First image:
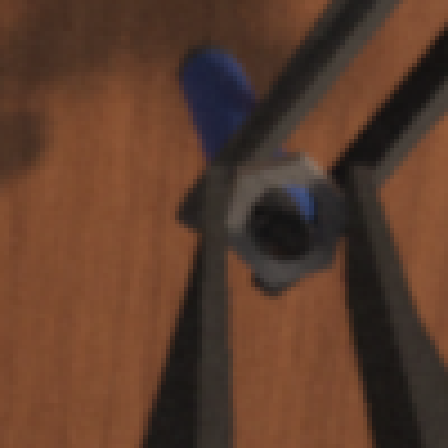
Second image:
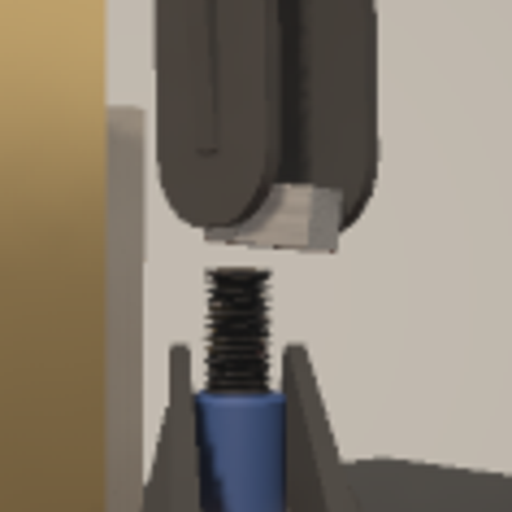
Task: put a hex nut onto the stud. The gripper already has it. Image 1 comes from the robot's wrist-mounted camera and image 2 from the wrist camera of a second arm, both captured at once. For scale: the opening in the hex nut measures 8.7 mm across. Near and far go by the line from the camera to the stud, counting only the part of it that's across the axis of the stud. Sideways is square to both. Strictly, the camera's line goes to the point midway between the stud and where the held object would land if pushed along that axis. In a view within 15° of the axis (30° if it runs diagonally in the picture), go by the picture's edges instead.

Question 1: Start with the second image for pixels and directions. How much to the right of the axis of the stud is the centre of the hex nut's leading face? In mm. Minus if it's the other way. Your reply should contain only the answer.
4
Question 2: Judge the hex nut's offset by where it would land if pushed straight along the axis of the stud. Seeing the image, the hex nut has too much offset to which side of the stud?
The right
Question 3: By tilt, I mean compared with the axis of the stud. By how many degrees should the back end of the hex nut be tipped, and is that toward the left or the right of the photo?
4.7°, toward the left.
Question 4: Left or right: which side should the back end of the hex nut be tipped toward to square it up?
Left
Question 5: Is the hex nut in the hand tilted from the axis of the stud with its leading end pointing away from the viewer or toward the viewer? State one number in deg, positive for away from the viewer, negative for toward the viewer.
-1.2
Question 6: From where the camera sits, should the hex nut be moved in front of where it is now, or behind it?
behind
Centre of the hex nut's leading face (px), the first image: (283, 210)
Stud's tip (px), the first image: (281, 243)
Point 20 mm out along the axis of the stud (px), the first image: (303, 295)
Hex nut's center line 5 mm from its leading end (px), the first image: (285, 220)
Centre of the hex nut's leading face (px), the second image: (270, 247)
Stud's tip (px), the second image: (238, 269)
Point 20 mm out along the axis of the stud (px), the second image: (238, 88)
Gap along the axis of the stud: 3 mm
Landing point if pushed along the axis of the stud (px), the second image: (270, 270)
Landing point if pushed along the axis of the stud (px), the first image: (280, 204)
